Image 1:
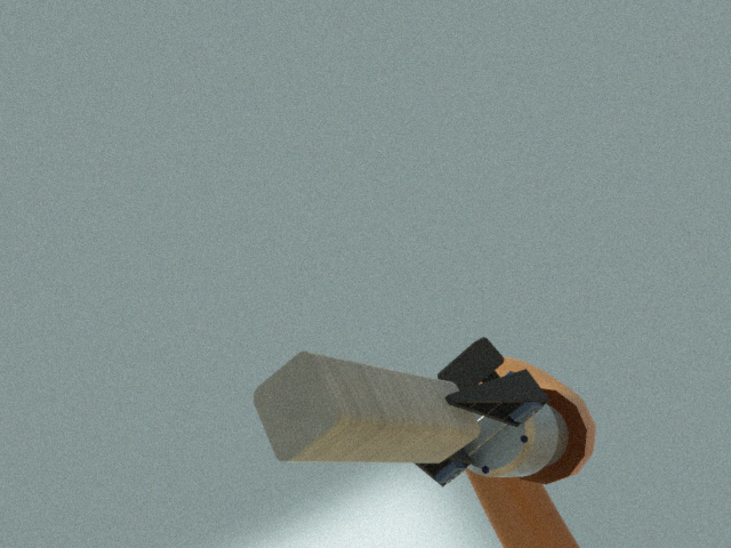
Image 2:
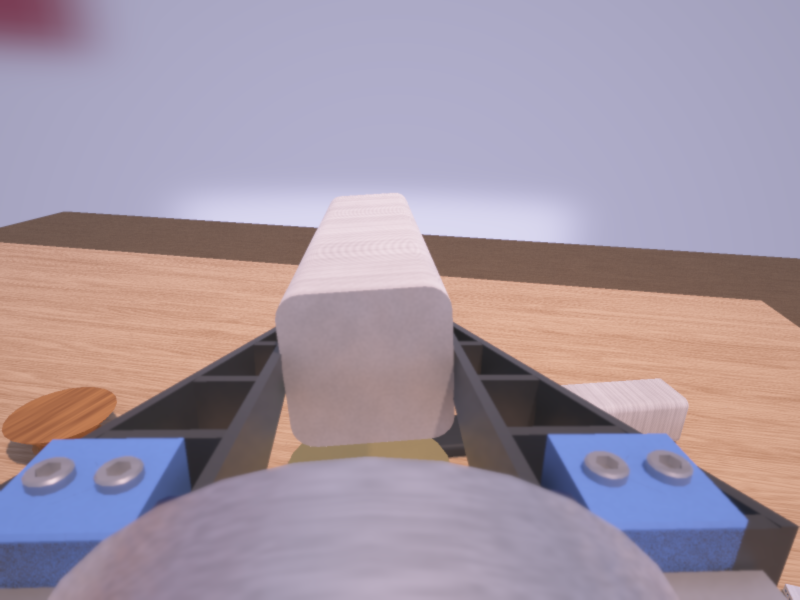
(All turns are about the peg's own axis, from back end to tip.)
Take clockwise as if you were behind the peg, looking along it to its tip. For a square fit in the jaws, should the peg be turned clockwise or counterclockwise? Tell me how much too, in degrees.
Clockwise, 4.4°
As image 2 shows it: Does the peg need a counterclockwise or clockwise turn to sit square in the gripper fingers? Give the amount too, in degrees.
Clockwise, 4.4°
